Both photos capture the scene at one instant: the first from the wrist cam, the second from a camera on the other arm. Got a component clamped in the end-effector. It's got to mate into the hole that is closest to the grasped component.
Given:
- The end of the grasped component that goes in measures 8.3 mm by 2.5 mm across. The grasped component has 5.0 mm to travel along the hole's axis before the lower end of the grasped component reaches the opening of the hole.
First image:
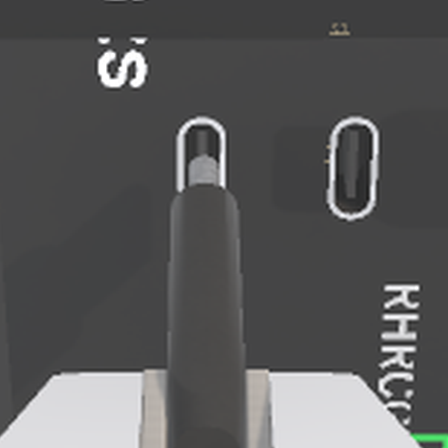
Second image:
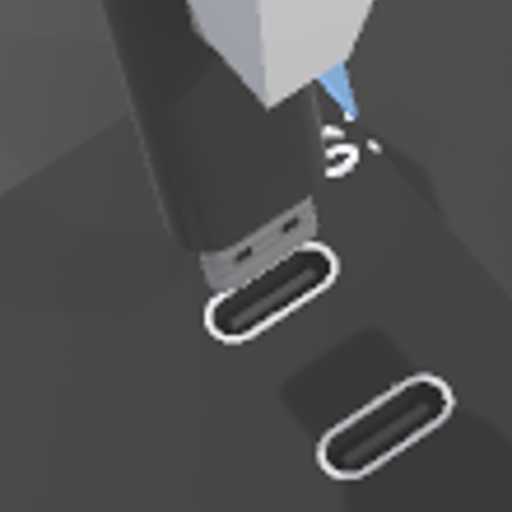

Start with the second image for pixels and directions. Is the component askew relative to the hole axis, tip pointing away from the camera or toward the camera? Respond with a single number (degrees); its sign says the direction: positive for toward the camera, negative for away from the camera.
0
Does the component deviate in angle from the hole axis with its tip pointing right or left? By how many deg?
0 deg
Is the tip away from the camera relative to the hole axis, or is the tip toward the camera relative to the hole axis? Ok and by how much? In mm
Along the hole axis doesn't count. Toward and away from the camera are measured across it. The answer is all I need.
0 mm
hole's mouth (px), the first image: (202, 169)
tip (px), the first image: (204, 198)
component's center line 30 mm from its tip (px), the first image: (206, 410)
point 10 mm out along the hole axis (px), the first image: (202, 228)
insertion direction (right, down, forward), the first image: [0.00, -0.55, 0.84]
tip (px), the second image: (262, 254)
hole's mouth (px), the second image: (271, 292)
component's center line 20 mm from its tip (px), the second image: (218, 78)
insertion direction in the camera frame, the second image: [0.04, 0.44, 0.90]
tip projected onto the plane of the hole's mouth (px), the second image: (272, 293)
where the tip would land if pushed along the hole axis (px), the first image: (203, 169)
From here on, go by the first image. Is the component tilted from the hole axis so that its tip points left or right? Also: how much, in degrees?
0 deg
